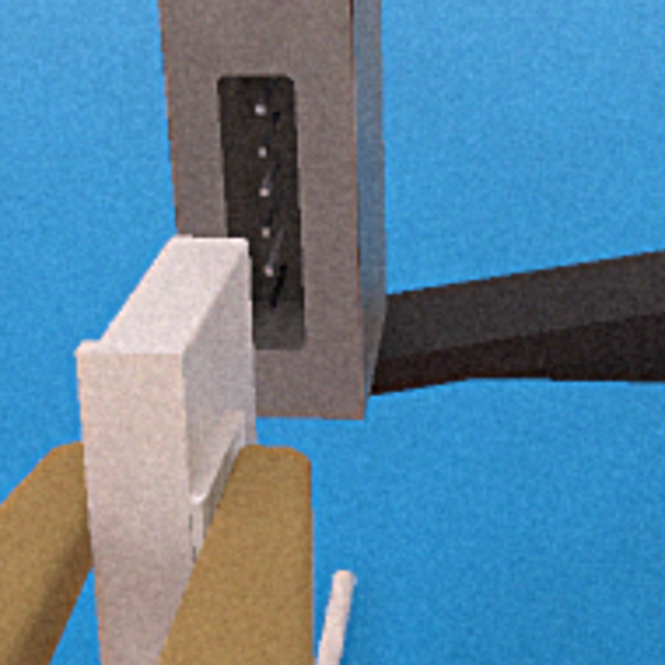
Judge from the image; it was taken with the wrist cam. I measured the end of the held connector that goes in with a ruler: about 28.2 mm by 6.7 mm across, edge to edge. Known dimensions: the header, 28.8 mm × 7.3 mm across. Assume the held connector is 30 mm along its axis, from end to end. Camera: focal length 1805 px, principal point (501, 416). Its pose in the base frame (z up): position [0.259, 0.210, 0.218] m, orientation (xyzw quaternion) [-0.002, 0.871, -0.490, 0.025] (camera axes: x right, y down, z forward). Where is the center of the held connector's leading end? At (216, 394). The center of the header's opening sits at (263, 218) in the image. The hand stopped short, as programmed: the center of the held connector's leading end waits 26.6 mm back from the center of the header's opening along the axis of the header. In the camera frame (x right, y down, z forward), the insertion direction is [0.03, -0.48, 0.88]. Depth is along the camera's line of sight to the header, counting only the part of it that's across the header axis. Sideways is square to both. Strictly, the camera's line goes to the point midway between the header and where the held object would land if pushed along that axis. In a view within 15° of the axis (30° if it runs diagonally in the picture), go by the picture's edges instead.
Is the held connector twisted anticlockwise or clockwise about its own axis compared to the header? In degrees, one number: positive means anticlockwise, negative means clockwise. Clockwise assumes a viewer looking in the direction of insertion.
0
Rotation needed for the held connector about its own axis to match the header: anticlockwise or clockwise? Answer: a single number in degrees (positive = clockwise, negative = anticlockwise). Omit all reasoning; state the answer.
0
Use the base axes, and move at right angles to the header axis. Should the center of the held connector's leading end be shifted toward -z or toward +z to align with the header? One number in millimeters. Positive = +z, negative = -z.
5
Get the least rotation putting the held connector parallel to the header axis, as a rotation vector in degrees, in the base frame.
[-6, 0, 0]
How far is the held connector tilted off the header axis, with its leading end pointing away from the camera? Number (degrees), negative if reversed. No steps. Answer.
6
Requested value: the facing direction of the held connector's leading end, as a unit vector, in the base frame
[0.00, -0.99, -0.15]
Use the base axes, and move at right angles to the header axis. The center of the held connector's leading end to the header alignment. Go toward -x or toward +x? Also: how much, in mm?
-x, 1 mm
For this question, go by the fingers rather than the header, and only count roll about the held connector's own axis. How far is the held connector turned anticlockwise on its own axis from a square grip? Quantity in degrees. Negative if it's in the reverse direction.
0
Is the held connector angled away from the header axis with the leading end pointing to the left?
No
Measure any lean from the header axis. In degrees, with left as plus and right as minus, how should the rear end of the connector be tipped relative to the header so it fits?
-2°
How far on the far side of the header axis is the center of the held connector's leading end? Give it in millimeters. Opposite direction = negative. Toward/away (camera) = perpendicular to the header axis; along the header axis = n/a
5
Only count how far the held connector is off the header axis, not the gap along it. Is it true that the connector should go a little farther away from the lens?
No
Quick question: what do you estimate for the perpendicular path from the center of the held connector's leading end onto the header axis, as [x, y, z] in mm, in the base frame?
[-0.7, -0.3, 5.3]
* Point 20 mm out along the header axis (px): (229, 305)
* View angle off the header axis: 24 deg
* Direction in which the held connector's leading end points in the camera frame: [0.03, -0.38, 0.92]
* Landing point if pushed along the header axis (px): (262, 268)
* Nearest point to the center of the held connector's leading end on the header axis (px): (217, 338)
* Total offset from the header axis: 5 mm
